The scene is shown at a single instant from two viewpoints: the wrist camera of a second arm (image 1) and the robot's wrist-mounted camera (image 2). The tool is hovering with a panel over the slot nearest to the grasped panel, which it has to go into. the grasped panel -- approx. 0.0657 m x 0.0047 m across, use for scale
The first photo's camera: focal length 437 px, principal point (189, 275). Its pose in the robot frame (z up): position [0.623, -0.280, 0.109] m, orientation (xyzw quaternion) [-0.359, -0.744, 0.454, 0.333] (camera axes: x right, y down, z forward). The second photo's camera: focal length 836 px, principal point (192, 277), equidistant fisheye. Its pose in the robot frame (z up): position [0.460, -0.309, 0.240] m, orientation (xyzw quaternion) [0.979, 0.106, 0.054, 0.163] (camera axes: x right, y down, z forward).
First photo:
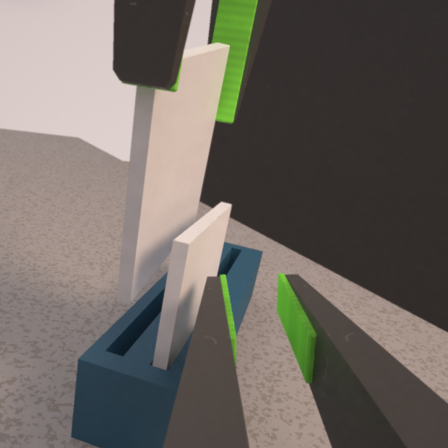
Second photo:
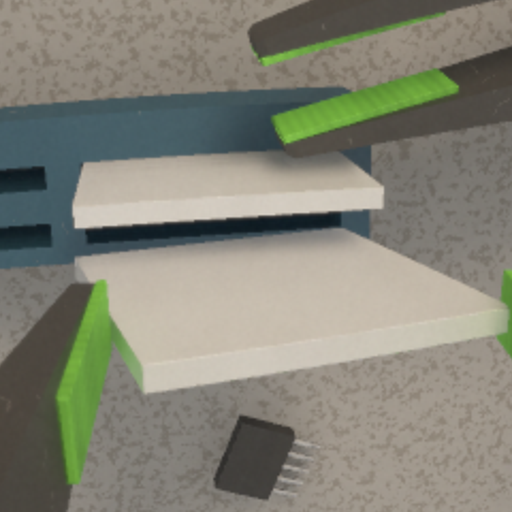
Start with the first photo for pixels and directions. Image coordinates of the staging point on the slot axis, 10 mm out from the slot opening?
(154, 289)
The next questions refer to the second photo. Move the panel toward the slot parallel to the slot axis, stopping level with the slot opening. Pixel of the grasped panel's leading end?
(205, 223)
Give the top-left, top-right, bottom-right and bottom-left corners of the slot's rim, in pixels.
(84, 220), (340, 203), (340, 226), (86, 244)
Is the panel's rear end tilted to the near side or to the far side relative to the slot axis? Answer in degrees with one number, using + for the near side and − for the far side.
0
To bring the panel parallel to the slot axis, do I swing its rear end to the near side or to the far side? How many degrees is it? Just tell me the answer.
0°
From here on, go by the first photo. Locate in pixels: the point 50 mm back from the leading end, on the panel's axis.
(183, 119)
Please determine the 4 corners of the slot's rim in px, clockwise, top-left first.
(170, 281), (183, 285), (123, 356), (105, 350)
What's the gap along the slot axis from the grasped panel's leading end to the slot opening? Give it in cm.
2.36 cm
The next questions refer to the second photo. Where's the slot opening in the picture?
(214, 223)
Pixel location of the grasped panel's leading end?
(214, 251)
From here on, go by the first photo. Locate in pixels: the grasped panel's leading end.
(162, 254)
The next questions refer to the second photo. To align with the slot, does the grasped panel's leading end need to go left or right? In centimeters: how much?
Right, 0.23 cm
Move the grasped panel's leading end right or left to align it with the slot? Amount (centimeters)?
Right, 0.23 cm
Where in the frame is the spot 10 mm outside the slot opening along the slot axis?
(218, 234)
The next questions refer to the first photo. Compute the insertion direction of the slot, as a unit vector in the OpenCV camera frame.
[-0.17, 0.91, 0.37]
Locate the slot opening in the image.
(150, 312)
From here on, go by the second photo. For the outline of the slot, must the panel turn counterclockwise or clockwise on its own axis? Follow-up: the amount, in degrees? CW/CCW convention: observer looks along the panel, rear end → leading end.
Counterclockwise, 1°
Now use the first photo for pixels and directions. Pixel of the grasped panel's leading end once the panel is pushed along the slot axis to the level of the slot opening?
(153, 310)
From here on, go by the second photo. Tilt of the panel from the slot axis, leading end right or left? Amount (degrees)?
Left, 13°
